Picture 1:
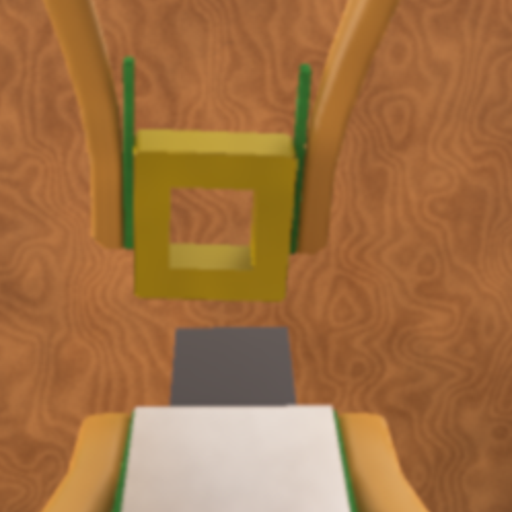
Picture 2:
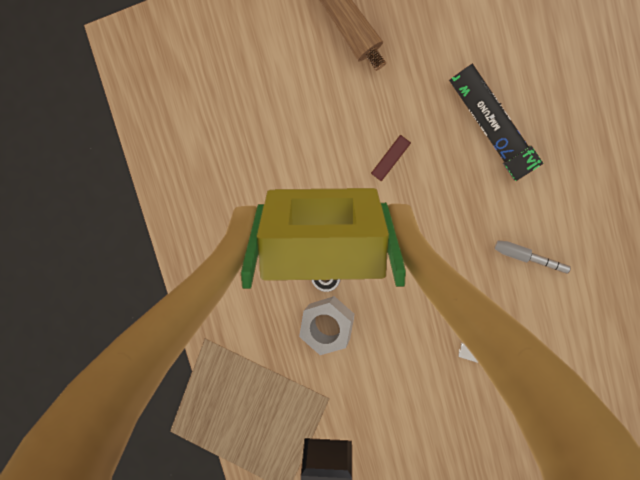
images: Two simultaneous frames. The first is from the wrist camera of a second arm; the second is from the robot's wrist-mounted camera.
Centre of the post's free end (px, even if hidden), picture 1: (231, 372)
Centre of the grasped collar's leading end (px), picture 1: (212, 230)
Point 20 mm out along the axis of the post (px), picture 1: (230, 317)
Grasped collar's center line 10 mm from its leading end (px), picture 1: (211, 210)
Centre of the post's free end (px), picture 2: (327, 453)
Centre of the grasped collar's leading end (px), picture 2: (322, 250)
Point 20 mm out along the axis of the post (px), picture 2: (329, 404)
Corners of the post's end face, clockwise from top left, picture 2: (308, 438), (347, 440), (347, 470), (306, 468)
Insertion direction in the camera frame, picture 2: [-0.02, 0.92, 0.39]
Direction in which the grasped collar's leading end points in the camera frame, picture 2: [0.01, 0.89, 0.45]
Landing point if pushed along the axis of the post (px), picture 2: (317, 445)
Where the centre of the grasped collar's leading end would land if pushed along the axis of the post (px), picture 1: (210, 393)
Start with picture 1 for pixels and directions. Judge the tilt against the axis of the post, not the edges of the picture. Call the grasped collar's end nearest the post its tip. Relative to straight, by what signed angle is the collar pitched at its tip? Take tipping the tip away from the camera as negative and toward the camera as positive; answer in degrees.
-4°
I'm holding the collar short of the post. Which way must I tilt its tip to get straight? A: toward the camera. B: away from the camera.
A
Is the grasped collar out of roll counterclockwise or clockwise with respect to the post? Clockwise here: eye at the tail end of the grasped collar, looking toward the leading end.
Counterclockwise
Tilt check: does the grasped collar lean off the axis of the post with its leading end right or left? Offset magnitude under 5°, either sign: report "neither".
neither
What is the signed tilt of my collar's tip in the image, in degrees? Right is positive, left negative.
2°
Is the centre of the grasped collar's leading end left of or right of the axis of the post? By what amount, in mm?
Left, 3.3 mm
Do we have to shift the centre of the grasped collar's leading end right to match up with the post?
Yes
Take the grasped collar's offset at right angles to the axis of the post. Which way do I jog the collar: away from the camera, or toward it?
toward
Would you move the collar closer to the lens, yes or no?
Yes
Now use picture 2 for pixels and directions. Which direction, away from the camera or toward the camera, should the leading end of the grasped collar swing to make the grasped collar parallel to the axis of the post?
Toward
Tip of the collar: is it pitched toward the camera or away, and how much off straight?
Away, 4°
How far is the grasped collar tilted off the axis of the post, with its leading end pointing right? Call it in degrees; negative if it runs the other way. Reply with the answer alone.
+2
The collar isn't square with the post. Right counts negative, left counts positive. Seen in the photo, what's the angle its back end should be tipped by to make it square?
-2°
